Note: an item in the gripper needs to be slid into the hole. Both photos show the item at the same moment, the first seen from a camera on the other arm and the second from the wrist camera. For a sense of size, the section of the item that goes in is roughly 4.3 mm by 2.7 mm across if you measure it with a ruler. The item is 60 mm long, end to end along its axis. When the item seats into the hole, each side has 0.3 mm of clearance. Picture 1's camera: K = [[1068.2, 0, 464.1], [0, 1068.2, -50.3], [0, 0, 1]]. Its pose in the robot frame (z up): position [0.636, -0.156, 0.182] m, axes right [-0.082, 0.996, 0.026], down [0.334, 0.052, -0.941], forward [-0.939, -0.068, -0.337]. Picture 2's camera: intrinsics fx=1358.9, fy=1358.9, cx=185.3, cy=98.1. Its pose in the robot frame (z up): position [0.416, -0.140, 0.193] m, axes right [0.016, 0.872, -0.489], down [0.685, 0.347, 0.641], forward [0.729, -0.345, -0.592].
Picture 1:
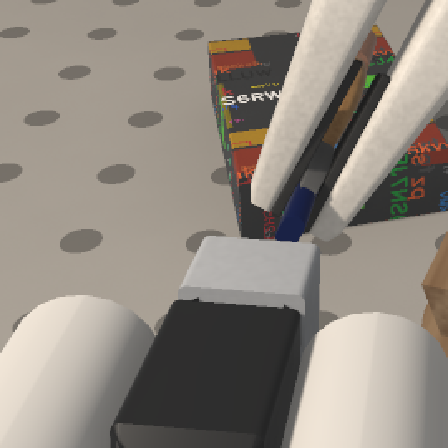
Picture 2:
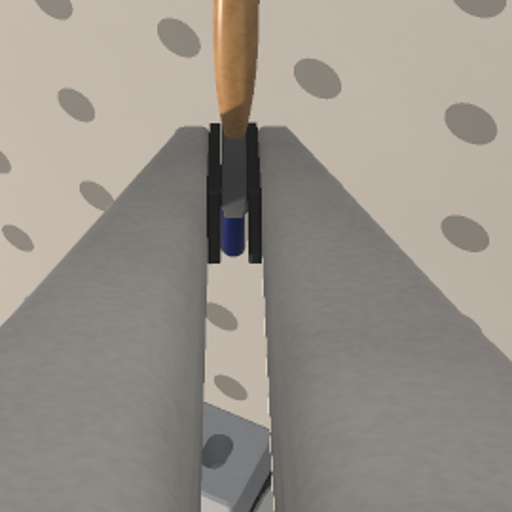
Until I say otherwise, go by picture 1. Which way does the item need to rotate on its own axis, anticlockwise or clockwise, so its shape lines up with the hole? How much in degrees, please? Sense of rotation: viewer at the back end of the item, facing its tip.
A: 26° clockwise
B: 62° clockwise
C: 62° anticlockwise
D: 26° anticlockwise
A

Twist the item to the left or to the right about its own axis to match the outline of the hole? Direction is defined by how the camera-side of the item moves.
left

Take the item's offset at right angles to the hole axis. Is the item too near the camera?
No

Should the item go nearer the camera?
Yes

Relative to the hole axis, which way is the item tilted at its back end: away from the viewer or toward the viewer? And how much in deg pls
away, 2°

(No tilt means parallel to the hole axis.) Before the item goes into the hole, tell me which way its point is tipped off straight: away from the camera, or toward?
Toward

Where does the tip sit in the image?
[290, 231]

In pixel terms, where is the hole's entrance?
[262, 296]

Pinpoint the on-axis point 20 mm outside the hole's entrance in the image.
[304, 179]

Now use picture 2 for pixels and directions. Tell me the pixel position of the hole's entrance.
[216, 451]

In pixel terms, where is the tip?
[233, 243]

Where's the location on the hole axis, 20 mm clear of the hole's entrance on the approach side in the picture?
[213, 349]

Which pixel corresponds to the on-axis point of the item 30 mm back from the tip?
[235, 29]

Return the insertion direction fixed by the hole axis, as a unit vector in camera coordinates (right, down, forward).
[0.03, 0.73, 0.68]

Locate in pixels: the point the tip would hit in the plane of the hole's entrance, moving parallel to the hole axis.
[234, 380]

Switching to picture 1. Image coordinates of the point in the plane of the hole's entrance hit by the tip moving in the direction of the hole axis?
[233, 391]

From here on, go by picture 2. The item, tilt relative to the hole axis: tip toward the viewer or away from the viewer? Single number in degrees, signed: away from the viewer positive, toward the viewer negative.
-2

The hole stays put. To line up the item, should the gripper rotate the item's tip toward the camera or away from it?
Rotate the tip 2° away from the camera.

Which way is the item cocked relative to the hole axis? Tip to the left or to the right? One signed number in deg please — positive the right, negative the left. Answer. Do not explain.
-1

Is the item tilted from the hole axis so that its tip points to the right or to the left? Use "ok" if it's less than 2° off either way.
ok
